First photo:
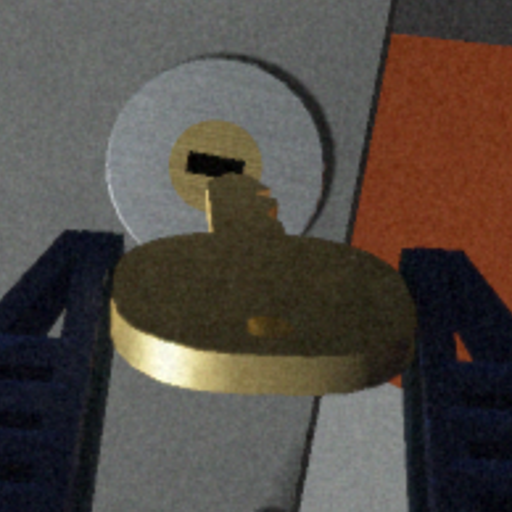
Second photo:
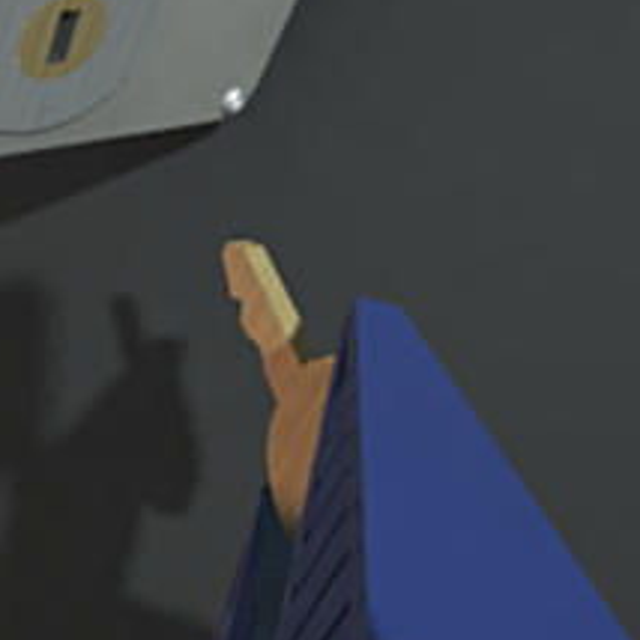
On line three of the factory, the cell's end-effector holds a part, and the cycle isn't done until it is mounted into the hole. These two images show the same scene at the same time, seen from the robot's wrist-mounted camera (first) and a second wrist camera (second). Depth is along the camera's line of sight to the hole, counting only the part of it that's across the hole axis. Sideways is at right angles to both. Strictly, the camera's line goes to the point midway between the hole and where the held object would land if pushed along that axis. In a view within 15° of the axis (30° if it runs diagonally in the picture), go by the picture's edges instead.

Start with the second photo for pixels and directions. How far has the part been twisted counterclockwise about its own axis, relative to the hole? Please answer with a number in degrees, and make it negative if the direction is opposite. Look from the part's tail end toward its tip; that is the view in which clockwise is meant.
8
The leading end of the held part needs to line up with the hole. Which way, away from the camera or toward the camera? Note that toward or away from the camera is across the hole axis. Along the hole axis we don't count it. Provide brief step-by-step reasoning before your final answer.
Tip at [234, 247], hole at [62, 37]
Gap along the axis ≈ 37.2 mm
Pushed straight in, it lands at [66, 55]
Its miss has a component of 15.9 px away from the camera
Scale that way ≈ 5.07 px/mm
Offset = 15.9 / 5.07 = 3.1 mm
So: toward
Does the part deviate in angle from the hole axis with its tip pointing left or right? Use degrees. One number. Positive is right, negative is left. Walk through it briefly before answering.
Tip at [234, 247]
20 mm back along its center line: [301, 388]
If it were straight, that would be at [341, 370]
The difference has a component of 41.7 px left
At about 9.1 px/mm, that's 41.7 / 9.1 = 4.6 mm
Its tail end leans asin(4.6 / 20) = 13° that way, so its tip points right
So: 13
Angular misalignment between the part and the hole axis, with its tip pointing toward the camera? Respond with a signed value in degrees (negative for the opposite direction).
-6
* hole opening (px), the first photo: [215, 166]
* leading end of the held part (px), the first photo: [238, 183]
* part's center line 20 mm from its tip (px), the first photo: [250, 250]
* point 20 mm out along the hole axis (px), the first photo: [212, 178]
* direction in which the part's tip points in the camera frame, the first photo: [-0.01, -0.30, 0.95]
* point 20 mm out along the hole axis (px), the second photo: [150, 136]
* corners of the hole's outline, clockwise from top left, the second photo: [61, 10], [81, 9], [64, 62], [43, 64]
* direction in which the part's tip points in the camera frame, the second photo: [-0.37, -0.80, 0.47]
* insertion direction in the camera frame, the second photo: [-0.59, -0.70, 0.40]
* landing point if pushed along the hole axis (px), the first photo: [237, 160]
